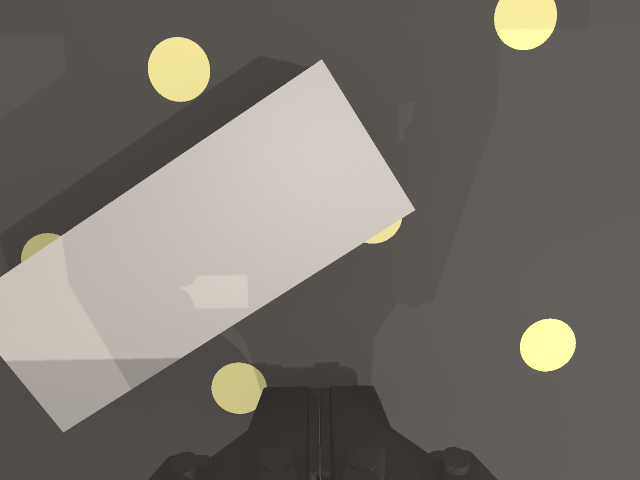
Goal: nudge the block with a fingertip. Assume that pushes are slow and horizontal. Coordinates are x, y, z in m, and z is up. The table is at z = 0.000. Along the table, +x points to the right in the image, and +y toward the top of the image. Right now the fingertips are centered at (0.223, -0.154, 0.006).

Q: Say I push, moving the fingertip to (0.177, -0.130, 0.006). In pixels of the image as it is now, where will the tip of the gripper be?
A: (87, 306)

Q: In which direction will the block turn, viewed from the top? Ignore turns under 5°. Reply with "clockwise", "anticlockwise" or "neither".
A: clockwise
